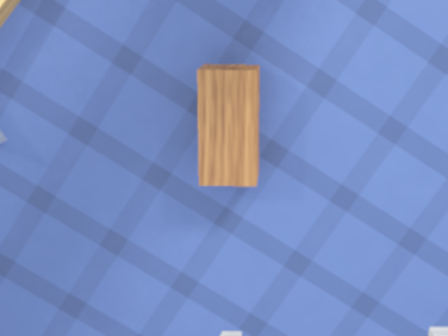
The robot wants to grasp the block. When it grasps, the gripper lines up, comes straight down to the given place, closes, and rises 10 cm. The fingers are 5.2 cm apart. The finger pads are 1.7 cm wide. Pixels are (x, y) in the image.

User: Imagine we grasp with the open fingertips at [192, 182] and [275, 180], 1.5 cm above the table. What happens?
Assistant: It's held firmly, and lifts cleanly.
